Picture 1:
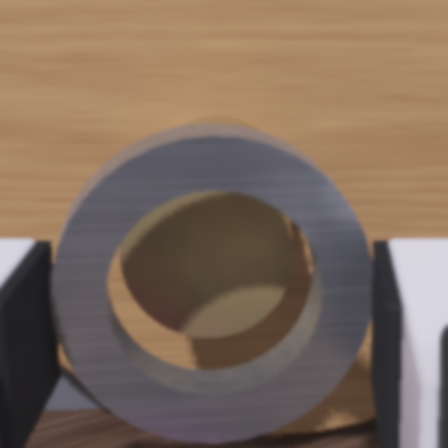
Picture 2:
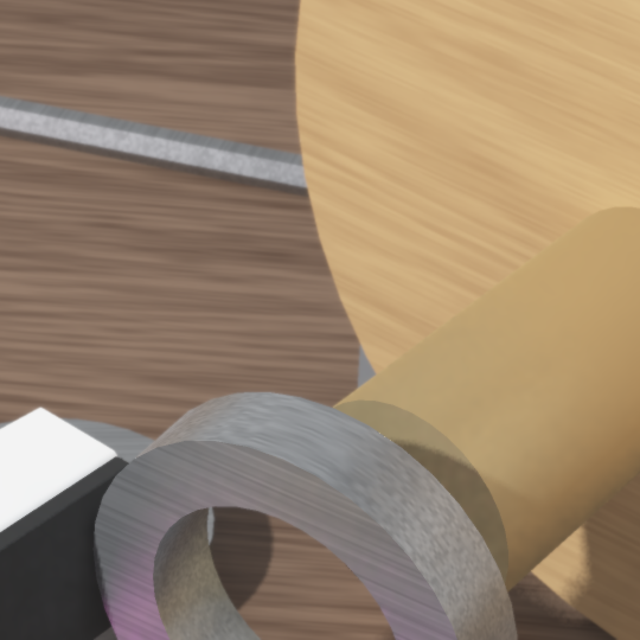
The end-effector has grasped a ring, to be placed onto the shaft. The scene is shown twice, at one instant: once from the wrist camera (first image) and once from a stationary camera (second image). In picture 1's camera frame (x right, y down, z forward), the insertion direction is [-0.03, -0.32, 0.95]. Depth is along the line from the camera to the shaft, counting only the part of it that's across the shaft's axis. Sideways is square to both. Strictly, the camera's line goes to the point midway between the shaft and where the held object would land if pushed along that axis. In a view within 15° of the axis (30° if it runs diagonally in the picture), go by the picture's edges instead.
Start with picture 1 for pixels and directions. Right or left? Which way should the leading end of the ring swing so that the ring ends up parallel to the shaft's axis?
right
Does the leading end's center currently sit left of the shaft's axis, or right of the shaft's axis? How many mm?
0.9 mm right
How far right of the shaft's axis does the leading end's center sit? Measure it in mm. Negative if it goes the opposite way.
0.9
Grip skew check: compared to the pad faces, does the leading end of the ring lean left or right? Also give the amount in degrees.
8° left
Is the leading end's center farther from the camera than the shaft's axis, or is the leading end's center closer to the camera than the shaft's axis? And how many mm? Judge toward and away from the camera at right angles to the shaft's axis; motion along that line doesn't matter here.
1.5 mm closer
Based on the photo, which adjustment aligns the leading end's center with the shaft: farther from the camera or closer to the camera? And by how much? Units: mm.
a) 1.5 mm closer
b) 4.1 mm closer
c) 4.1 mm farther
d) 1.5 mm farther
d
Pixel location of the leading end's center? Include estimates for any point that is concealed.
[210, 275]
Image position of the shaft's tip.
[206, 256]
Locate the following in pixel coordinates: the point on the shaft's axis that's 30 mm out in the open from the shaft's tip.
[193, 337]
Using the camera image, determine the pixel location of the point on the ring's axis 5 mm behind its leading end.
[213, 288]
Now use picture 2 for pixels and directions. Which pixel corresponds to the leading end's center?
[327, 578]
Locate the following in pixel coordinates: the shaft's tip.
[403, 513]
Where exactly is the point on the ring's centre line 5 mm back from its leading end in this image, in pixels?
[295, 612]
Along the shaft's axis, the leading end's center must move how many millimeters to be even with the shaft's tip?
12.2 mm
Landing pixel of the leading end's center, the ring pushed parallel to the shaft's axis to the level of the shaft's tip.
[414, 507]
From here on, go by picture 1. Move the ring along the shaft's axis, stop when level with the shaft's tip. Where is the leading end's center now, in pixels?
[214, 246]
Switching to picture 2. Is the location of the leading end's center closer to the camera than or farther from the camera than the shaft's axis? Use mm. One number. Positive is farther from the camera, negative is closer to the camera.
-1.7
